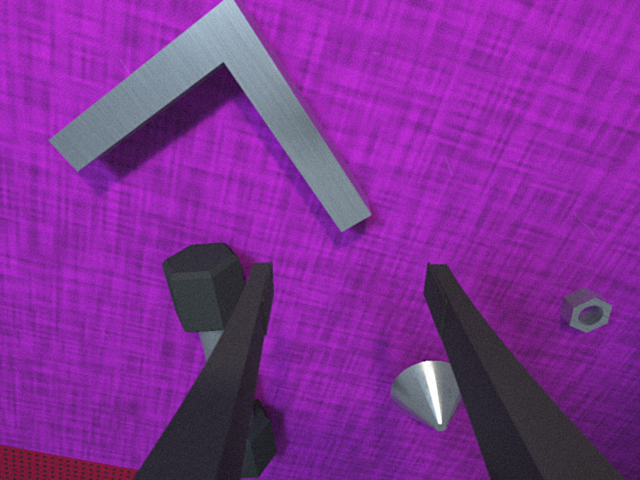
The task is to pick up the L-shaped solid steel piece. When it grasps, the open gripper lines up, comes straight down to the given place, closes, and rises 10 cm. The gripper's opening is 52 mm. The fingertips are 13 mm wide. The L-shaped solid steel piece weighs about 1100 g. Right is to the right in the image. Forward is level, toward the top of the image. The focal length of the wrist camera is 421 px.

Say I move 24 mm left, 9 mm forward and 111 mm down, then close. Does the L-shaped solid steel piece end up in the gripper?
No.

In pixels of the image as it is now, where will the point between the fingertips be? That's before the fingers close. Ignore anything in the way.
(296, 160)
